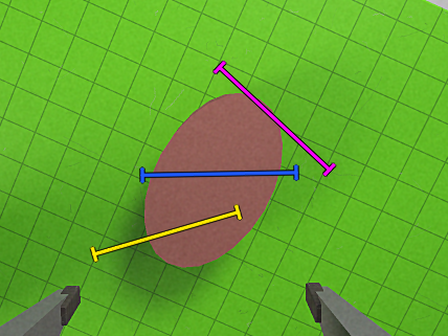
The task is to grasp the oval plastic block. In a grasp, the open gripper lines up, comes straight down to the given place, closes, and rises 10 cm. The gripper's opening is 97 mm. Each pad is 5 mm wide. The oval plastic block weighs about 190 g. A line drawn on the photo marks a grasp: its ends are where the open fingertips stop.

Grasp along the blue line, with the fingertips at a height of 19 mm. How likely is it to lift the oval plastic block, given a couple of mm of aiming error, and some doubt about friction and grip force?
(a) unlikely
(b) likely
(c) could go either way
b
